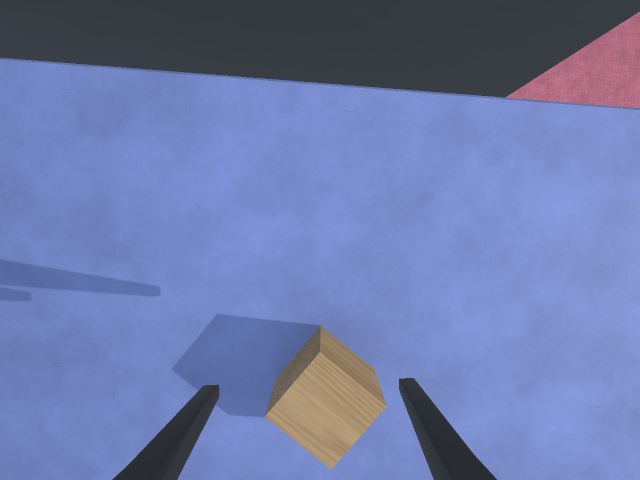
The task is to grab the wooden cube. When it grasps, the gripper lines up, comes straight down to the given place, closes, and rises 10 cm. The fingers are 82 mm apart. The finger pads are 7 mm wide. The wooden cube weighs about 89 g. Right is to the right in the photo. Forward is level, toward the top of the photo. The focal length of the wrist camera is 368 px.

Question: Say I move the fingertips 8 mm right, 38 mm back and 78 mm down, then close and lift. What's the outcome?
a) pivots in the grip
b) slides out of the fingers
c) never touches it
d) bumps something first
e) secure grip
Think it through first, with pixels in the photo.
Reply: Open fingertips: [264, 389] and [386, 385]
Their height above the table: 29 mm
Way in: clear.
The fingers overlap it by 24 mm from their tips.
Width at the pads: 68 mm
Once gripped, the pads press on it about 15° from head-on.
Weight: about 89 g
Center of mass: [325, 390], 4 mm horizontally from the middle of where it's gripped
The pads can hold that.
Answer: e
